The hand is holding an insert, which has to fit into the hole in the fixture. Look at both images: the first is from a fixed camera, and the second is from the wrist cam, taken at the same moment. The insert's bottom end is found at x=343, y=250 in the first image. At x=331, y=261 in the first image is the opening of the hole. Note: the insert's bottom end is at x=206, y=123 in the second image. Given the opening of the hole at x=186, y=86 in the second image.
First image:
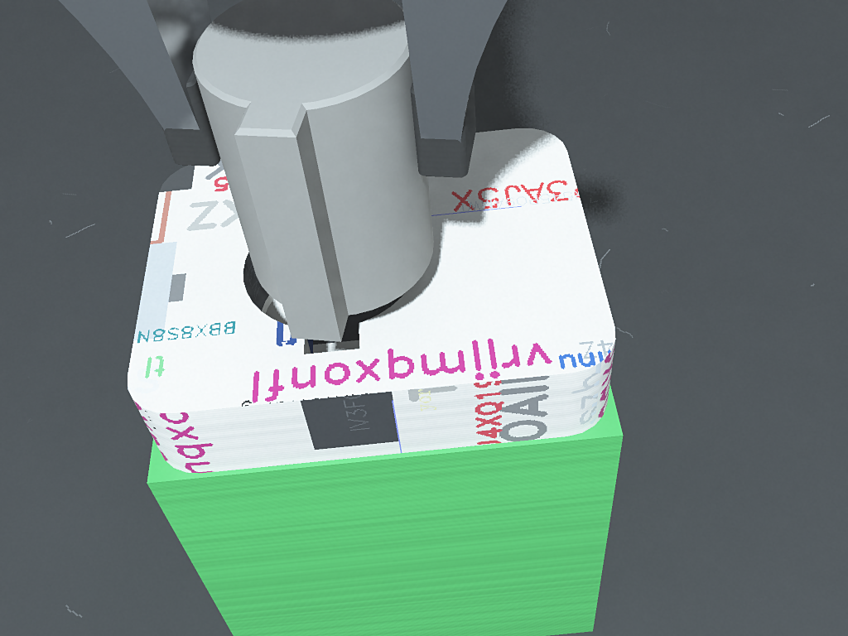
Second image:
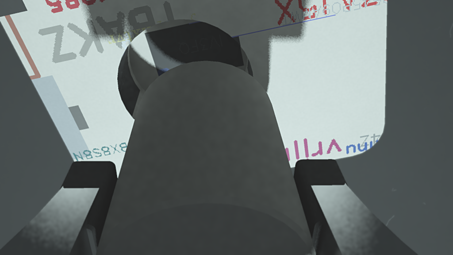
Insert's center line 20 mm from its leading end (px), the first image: x=329, y=175
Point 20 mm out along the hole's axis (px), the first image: x=316, y=192
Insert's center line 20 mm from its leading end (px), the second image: x=206, y=169
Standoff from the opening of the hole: 10.0 mm
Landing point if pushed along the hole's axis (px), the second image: x=206, y=104
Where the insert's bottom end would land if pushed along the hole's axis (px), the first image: x=350, y=284

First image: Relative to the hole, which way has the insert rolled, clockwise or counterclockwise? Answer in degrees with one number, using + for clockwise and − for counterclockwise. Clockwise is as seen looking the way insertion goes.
13

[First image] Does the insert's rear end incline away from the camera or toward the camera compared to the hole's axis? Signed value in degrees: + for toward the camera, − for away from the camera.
0

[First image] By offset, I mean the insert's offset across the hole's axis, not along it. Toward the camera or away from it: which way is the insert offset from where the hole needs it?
Toward

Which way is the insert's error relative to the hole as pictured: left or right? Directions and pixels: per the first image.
Right

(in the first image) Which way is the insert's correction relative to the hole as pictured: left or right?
Left
